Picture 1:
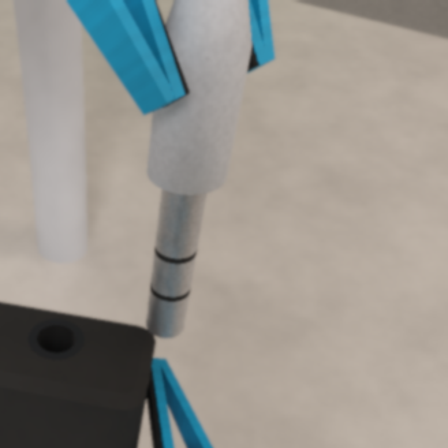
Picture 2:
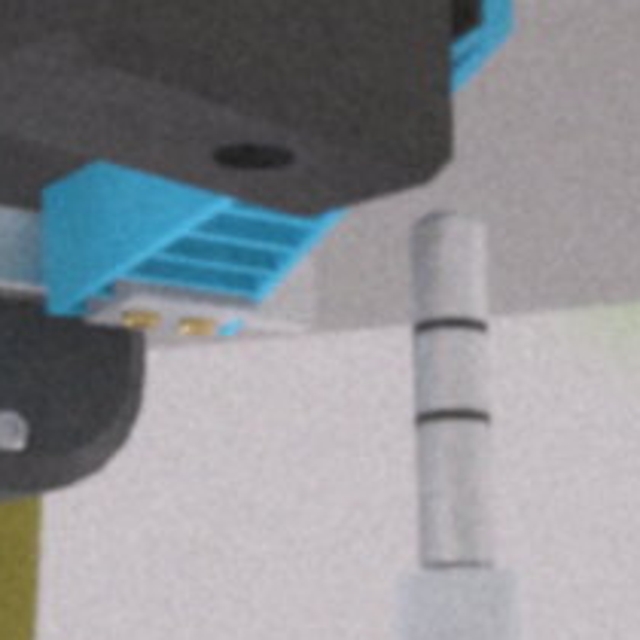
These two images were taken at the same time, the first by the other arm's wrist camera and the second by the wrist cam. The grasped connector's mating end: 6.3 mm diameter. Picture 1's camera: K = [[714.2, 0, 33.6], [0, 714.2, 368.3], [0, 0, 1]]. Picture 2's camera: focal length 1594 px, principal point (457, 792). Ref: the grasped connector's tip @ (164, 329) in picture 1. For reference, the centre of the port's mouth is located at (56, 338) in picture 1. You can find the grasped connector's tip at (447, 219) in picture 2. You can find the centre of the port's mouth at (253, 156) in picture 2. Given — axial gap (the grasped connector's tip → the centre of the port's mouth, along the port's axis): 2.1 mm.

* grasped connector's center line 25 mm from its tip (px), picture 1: (182, 203)
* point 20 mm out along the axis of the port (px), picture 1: (58, 247)
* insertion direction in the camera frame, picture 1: [0.01, 0.66, 0.75]
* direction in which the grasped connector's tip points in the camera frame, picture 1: [0.03, 0.69, 0.73]
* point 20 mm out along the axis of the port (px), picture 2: (261, 417)
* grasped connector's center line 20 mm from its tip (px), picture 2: (453, 457)
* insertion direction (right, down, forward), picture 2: [-0.02, -1.00, -0.07]
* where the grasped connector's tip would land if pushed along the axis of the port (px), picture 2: (446, 193)
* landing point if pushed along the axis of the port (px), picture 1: (162, 337)
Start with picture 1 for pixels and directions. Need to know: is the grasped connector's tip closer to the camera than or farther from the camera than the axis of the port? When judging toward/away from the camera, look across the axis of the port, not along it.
farther
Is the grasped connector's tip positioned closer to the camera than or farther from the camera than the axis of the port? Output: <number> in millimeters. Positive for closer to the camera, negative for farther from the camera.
-3
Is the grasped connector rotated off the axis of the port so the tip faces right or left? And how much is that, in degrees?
1° right
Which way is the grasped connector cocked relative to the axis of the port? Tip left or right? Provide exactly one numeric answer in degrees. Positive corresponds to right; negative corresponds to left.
1
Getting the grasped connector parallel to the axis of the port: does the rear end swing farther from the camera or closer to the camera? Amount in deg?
2° closer
